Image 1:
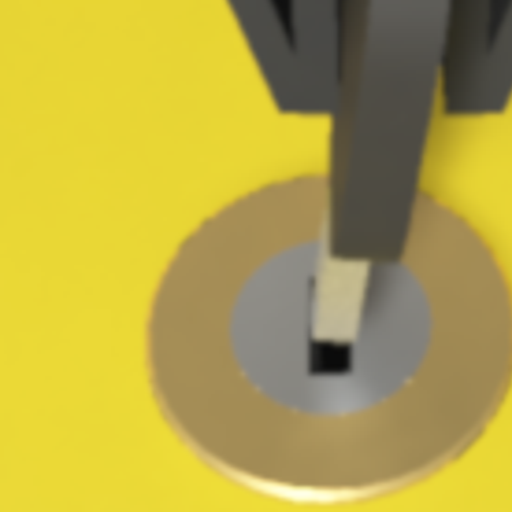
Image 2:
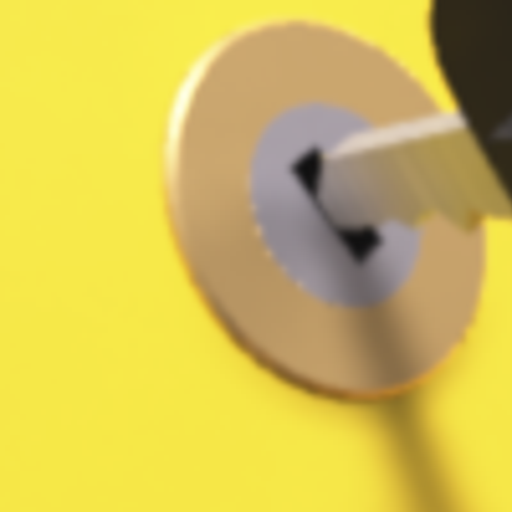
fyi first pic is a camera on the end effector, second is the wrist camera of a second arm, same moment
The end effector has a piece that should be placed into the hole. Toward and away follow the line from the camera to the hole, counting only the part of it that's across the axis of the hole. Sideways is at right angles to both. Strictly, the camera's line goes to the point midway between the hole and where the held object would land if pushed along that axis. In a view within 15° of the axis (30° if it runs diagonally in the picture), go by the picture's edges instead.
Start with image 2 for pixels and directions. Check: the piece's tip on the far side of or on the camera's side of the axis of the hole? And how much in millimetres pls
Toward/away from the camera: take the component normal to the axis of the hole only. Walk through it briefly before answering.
Image 2: tip at (340, 202), hole at (336, 205)
Image 1: tip at (331, 322), hole at (331, 324)
Let g be the gap along the axis, d the offset away from image 2's camera, and s the offset downward in image 2
s ≈ -0.1 mm
In image 2 it looks 0.3 mm out along the axis: 0.65 g + 0.76 d = 0.3
In image 1 it looks 0.0 mm across the axis (right is positive): -0.95 d + 0.31 s = 0.0
Solving: g = 0.5 mm, d = 0.0 mm
Answer: 0.0 mm
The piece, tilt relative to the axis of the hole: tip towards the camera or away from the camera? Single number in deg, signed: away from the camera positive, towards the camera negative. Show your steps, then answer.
If it were straight, the piece would be seen about 41° from end-on
It's seen about 35° from end-on
Its back end leans 41 - 35 = 6° towards the camera, so its tip points away from the camera
Answer: 6
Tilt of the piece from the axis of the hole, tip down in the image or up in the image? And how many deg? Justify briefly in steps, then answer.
Tip at (340, 202)
10 mm back along its center line: (435, 183)
If it were straight, that would be at (437, 152)
The difference has a component of 25.9 px down in the image
At about 16.92 px/mm, that's 25.9 / 16.92 = 1.5 mm
Its back end leans asin(1.5 / 10) = 9° that way, so its tip points up in the image
Answer: up, 9°
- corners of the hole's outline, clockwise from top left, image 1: (310, 275), (353, 275), (352, 375), (307, 375)
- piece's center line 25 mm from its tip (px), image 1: (372, 57)
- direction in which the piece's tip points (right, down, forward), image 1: [-0.12, 0.67, 0.74]
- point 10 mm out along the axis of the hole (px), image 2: (433, 156)
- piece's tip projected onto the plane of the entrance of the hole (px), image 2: (335, 204)
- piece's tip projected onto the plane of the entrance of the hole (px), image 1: (331, 325)
